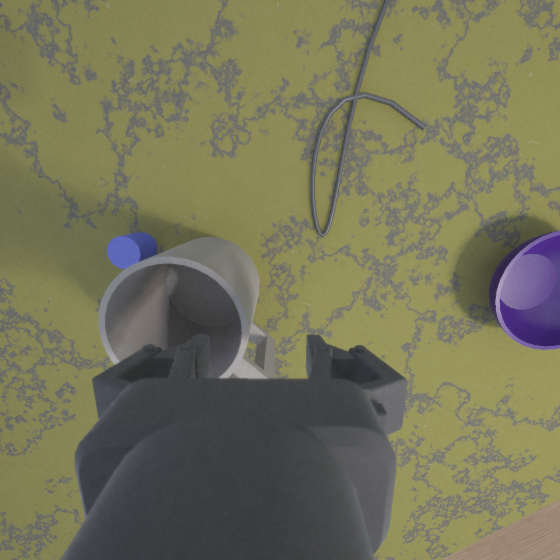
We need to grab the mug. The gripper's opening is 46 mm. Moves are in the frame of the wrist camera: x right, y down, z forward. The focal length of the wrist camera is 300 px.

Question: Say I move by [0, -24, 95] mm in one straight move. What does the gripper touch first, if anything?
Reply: The mug
